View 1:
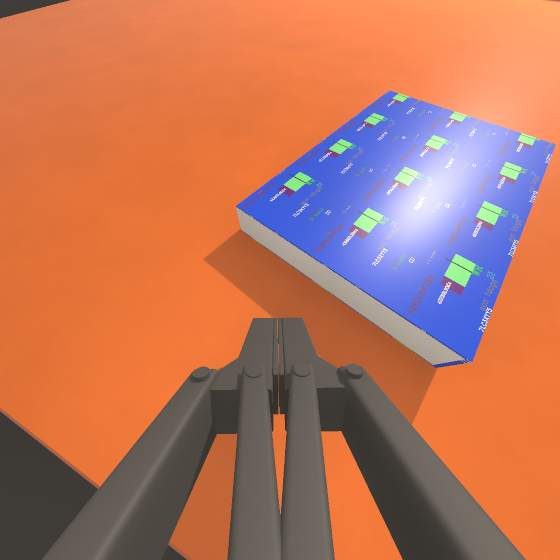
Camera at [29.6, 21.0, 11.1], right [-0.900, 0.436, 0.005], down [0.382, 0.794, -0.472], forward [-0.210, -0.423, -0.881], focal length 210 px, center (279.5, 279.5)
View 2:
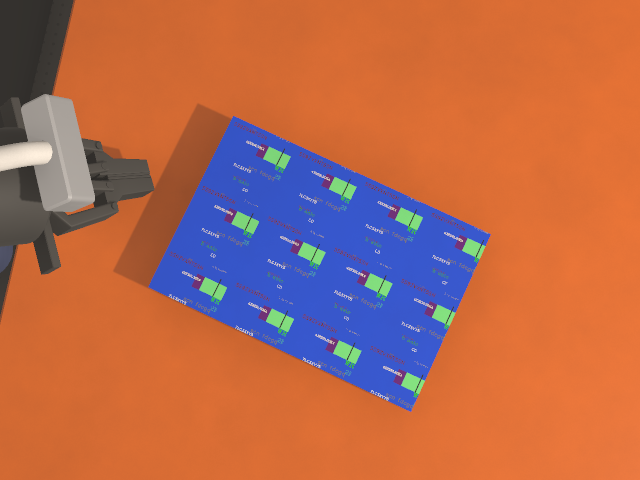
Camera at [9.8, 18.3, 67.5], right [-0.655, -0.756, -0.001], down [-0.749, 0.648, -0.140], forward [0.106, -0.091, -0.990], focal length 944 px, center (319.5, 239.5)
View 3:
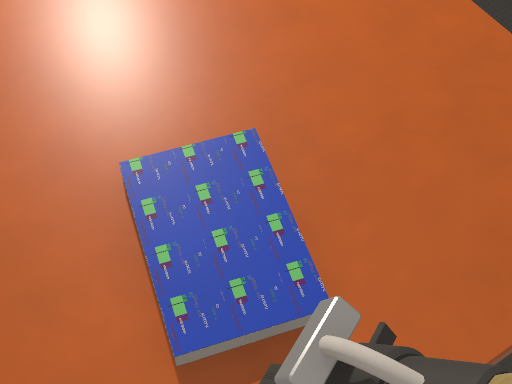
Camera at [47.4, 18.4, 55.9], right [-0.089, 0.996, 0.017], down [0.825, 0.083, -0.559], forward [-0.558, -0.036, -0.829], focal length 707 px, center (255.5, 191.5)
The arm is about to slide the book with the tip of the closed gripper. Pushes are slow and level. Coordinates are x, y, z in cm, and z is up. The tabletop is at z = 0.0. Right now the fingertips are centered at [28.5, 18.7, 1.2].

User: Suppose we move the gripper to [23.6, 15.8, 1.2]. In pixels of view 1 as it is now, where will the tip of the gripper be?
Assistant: [332, 251]

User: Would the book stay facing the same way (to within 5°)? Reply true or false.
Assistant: true
